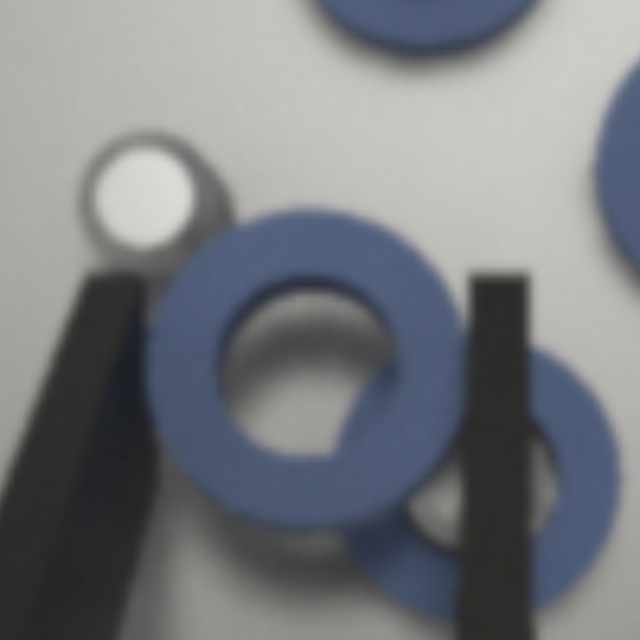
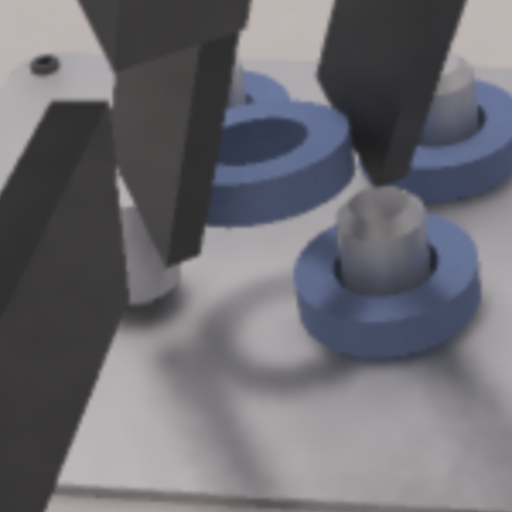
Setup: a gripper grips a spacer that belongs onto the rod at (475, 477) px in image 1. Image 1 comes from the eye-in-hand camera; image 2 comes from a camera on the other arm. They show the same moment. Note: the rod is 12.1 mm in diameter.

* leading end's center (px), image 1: (312,381)
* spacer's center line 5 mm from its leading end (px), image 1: (308,368)
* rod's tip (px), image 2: (378,202)
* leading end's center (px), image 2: (262,183)
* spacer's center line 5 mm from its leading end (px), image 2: (255,150)
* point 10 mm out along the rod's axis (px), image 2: (371,141)
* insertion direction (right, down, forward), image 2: [0.04, 0.86, 0.51]
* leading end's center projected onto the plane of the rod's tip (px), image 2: (266,208)
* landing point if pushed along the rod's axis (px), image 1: (316,383)

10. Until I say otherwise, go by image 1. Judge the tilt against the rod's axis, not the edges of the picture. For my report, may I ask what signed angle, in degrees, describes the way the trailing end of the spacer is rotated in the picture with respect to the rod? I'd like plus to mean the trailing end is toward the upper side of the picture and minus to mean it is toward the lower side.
+9°

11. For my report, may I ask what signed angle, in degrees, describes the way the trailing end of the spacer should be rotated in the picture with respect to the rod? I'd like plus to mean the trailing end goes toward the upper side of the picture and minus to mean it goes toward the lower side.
-9°

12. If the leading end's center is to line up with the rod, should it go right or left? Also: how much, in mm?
13.1 mm right

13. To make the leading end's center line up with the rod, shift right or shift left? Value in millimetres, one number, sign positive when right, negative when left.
13.1

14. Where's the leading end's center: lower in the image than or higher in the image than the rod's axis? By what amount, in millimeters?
7.7 mm higher
